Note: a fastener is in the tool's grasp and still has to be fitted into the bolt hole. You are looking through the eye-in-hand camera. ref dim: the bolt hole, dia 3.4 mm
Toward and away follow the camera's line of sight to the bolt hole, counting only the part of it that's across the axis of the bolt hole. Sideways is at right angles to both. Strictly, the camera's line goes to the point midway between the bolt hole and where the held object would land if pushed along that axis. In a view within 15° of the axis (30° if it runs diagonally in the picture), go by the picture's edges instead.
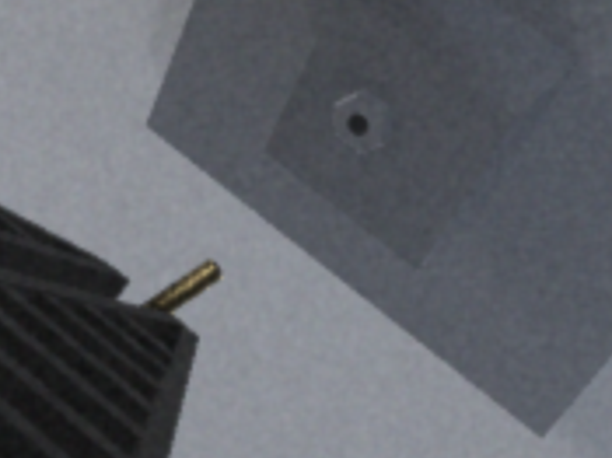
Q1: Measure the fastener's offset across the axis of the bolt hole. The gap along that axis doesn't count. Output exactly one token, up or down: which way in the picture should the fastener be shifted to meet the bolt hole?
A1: up
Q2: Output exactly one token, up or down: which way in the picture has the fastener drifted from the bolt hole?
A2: down
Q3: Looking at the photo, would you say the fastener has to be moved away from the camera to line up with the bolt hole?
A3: Yes
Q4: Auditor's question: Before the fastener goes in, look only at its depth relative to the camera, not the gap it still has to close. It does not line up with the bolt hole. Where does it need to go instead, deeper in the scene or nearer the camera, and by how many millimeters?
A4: Deeper in the scene, 1.0 mm
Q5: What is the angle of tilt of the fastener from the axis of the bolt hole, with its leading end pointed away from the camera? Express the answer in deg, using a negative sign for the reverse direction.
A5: -5.1
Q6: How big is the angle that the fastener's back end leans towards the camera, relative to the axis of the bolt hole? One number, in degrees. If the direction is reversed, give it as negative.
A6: -5.1
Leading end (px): [213, 269]
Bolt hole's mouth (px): [357, 124]
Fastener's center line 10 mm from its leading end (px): [157, 308]
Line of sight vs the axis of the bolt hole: 39.7 degrees
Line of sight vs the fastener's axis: 52.3 degrees
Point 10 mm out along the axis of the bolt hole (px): [318, 155]
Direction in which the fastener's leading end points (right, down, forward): [0.68, -0.48, 0.55]
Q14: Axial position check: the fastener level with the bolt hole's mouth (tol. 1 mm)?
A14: No
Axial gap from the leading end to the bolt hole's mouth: 38.1 mm
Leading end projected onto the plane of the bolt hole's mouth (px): [377, 141]
